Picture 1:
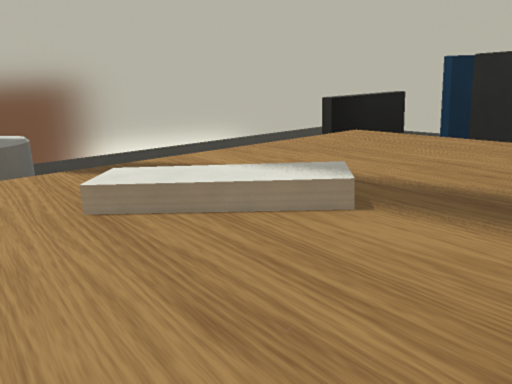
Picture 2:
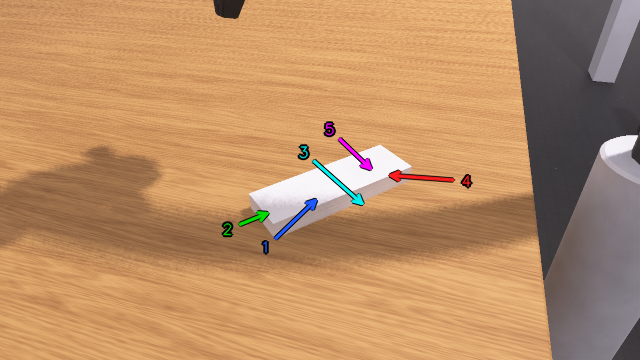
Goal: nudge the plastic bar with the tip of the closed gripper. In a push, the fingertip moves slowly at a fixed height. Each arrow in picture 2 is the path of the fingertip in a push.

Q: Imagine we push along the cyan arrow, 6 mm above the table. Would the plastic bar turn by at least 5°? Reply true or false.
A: true
